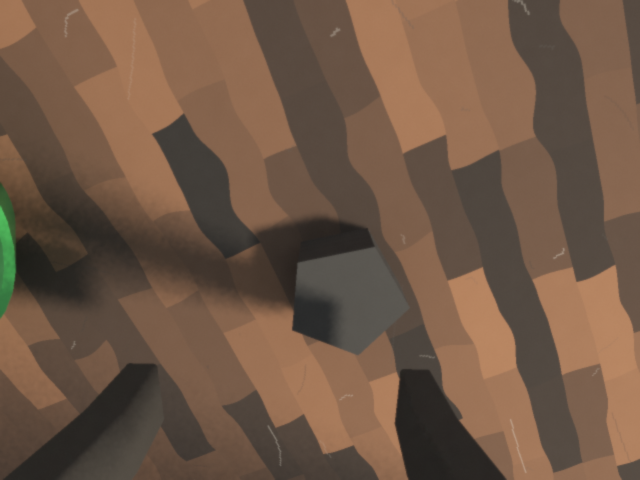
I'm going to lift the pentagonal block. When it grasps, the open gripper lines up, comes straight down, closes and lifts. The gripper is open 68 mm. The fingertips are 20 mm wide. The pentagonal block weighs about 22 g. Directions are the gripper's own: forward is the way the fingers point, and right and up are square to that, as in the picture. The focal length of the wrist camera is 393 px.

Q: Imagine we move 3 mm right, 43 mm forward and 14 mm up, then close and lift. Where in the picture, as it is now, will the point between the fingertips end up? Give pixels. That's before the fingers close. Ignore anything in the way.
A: [297, 285]

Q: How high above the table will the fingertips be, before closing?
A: 7 mm

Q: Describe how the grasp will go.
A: A finger hits the pentagonal block on the way in.

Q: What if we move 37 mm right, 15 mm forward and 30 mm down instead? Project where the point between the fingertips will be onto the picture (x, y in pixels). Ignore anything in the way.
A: [389, 437]

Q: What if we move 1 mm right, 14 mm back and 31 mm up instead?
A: [274, 327]

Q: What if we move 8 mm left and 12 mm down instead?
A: [252, 428]

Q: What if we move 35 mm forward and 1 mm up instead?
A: [288, 328]

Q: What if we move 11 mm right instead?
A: [316, 396]

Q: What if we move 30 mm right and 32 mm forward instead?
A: [370, 335]
